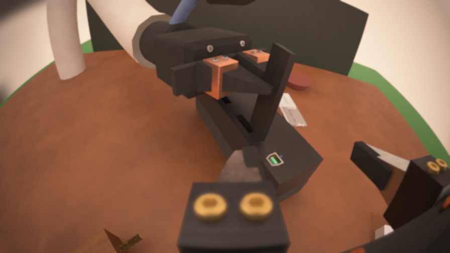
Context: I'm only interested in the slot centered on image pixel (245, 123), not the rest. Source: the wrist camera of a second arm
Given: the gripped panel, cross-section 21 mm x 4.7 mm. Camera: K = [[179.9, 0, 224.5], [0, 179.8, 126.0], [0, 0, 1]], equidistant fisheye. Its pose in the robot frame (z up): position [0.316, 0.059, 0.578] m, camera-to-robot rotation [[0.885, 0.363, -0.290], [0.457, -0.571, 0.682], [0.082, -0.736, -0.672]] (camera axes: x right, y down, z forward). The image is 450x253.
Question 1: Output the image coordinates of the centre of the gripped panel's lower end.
(256, 132)
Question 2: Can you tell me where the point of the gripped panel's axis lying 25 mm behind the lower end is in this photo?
(265, 105)
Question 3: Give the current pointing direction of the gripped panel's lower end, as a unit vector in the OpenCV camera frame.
[-0.16, 0.76, 0.63]
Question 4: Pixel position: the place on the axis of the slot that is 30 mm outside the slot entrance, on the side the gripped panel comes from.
(251, 92)
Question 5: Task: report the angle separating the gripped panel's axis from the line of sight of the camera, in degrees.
52°
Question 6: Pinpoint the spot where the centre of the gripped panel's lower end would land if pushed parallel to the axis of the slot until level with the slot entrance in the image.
(255, 134)
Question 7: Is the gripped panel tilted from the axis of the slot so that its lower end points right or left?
left
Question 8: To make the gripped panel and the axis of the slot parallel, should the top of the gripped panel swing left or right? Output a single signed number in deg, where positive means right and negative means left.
-4
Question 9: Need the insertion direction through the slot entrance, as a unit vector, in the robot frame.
[0.00, 0.00, -1.00]
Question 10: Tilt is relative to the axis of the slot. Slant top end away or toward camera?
toward
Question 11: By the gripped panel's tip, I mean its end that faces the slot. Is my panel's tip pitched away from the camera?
No.
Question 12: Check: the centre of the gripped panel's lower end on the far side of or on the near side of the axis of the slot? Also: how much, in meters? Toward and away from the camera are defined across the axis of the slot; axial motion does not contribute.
near side, 0.0101 m
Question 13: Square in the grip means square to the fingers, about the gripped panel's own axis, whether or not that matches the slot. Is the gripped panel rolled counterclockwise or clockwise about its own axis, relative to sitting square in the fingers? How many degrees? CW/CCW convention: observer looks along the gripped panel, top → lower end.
clockwise, 29°
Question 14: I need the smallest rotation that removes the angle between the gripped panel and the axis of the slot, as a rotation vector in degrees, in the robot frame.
[4, -3, 0]
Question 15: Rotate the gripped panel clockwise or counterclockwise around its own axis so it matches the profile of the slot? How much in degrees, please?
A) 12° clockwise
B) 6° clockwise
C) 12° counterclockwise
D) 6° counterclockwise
C
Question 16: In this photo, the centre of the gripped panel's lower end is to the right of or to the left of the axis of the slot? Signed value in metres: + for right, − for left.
0.0106
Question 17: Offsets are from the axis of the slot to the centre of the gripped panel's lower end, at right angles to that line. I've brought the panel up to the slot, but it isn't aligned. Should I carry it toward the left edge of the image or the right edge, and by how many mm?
The left edge, 10.6 mm
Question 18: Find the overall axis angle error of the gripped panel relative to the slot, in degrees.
5°
